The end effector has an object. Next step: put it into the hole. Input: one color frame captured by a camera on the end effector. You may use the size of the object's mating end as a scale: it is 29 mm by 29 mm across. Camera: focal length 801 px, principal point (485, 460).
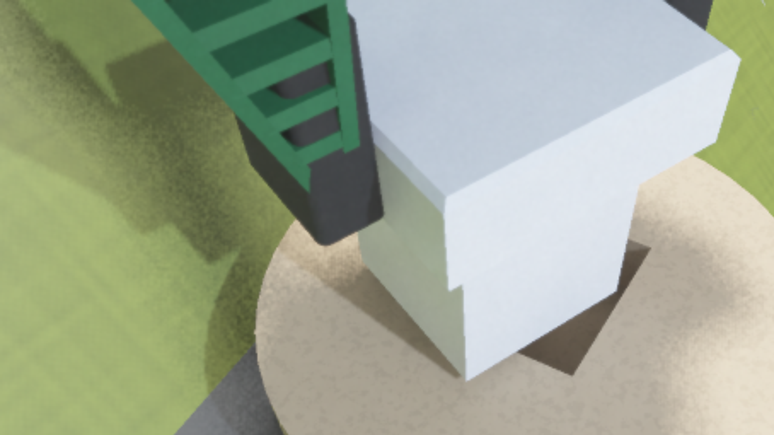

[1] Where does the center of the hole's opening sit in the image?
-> (529, 274)
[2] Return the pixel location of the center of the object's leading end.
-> (487, 275)
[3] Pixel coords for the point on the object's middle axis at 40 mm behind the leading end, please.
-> (488, 40)
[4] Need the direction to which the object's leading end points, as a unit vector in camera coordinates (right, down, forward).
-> [0.00, 0.48, 0.88]
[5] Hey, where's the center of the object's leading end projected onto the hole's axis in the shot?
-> (530, 266)
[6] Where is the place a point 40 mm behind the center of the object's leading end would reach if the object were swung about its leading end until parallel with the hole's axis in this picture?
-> (486, 34)
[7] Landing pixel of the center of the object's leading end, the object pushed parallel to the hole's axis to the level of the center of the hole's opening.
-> (487, 284)
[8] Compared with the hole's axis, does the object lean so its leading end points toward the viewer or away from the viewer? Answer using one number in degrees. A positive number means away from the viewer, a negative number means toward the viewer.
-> +2
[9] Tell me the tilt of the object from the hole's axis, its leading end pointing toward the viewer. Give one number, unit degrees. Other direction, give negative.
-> -2
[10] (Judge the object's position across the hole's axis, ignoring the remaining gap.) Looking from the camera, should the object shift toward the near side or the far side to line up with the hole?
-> Far side
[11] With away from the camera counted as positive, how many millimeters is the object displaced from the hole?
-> -2.2 mm
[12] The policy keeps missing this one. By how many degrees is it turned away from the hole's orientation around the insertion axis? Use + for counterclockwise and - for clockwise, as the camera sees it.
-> -25°
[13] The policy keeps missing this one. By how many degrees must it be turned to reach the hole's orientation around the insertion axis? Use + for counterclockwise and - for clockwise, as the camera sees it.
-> 25°
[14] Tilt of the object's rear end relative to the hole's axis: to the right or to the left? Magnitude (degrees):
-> 0 degrees
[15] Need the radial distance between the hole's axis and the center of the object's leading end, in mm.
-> 7.1 mm
